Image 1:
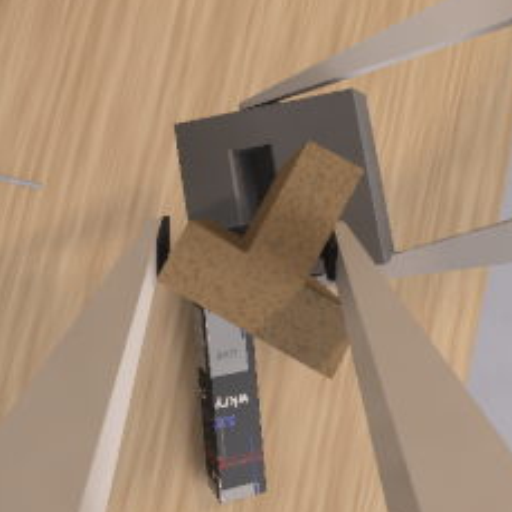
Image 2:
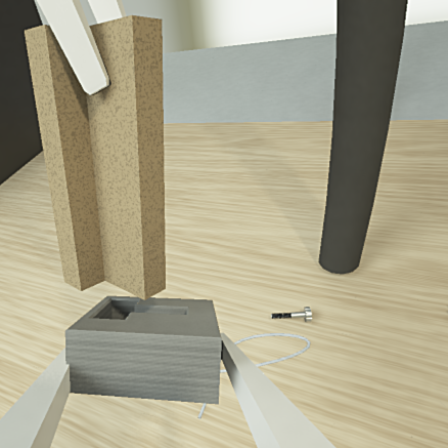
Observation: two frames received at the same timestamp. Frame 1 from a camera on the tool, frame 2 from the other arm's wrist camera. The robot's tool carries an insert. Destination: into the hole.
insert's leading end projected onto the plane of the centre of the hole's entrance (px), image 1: [282, 226]
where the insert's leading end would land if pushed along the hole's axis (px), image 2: [124, 311]
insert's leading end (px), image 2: [124, 280]
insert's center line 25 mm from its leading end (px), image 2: [121, 230]
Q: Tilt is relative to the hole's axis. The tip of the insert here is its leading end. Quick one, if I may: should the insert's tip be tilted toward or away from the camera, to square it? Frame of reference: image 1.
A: Toward
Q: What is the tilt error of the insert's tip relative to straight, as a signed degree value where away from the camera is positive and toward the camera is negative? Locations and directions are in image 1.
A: +19°
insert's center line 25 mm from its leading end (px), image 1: [273, 231]
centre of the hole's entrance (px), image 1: [259, 206]
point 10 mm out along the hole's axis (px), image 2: [144, 289]
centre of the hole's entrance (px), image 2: [144, 308]
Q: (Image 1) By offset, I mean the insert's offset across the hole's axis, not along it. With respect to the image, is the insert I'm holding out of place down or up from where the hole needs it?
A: down
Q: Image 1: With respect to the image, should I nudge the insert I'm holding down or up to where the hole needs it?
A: up
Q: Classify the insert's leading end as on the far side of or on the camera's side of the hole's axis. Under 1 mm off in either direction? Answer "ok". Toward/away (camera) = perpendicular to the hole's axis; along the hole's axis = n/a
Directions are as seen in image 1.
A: camera's side
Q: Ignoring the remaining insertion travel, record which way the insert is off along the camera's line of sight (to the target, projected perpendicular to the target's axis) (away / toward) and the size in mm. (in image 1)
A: Toward, 7 mm
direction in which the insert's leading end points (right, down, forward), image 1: [-0.01, 0.15, 0.99]
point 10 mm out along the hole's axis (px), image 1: [250, 207]
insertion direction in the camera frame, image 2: [-0.01, 0.99, 0.15]
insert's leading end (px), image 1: [270, 229]
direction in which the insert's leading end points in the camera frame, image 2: [0.04, 0.89, 0.46]
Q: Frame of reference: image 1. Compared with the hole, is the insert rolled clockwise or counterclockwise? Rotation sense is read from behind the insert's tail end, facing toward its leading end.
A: clockwise
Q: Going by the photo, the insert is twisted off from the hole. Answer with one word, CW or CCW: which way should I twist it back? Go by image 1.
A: CCW
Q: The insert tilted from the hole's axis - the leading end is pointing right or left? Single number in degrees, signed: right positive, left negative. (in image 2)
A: 3
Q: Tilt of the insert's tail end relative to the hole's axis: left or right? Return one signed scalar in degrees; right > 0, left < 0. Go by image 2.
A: -3
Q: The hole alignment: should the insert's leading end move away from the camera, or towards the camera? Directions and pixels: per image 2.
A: away
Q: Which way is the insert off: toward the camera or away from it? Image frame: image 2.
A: Toward the camera, 6 mm.
